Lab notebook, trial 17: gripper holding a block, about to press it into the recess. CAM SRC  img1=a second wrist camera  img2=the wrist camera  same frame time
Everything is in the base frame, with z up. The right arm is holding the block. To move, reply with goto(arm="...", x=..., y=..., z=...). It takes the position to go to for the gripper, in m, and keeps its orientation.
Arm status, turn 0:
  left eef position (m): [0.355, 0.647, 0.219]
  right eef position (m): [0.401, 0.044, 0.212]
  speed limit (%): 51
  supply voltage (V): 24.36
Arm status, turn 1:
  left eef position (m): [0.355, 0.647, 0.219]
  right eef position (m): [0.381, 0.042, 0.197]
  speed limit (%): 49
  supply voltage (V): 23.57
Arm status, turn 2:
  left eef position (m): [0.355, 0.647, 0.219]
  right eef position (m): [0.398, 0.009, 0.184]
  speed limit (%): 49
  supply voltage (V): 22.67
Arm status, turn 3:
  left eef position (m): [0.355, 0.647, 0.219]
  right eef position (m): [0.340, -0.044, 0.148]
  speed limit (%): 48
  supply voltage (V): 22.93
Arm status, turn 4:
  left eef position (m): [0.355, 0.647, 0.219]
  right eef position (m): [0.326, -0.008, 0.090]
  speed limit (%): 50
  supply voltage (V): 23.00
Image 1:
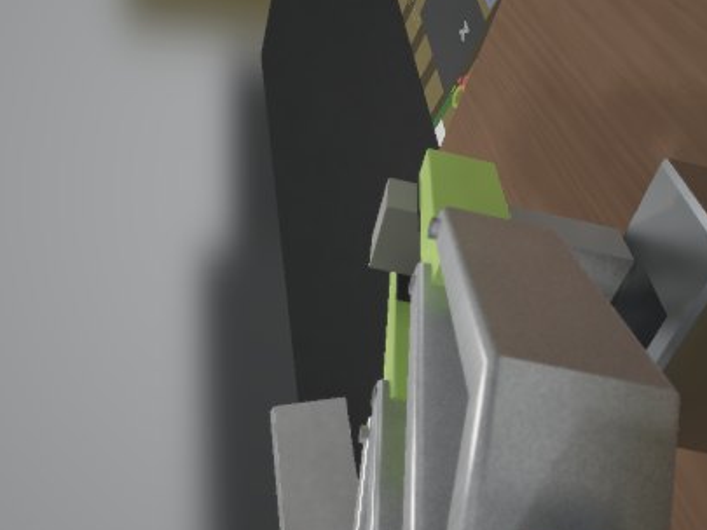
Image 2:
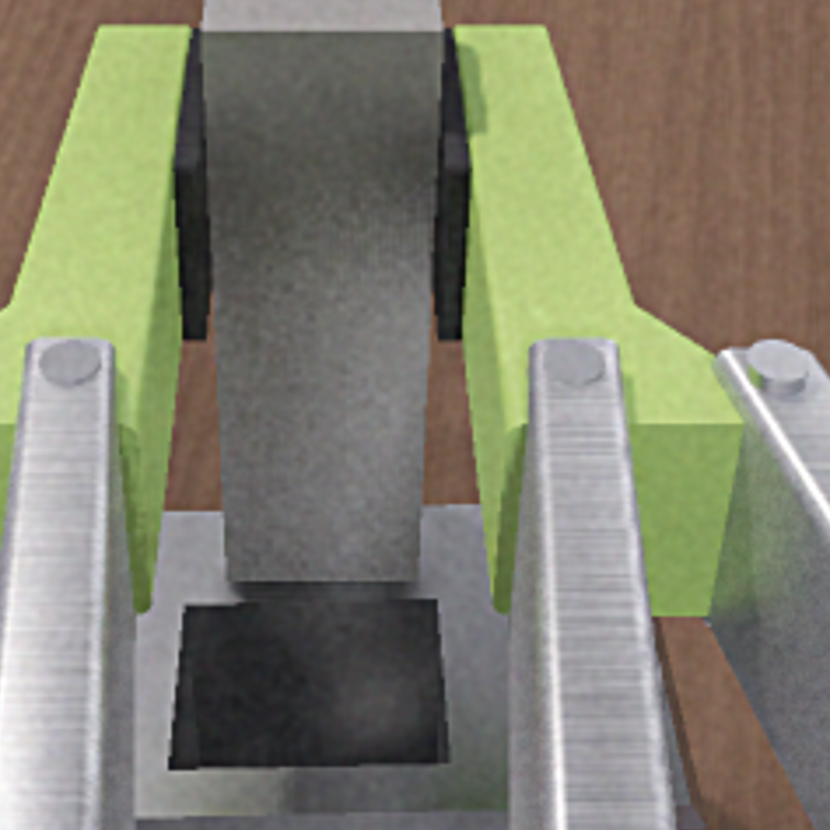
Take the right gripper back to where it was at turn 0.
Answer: goto(arm="right", x=0.401, y=0.044, z=0.212)

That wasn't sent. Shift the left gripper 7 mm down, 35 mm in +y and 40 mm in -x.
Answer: goto(arm="left", x=0.315, y=0.682, z=0.212)

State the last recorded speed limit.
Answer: 50%
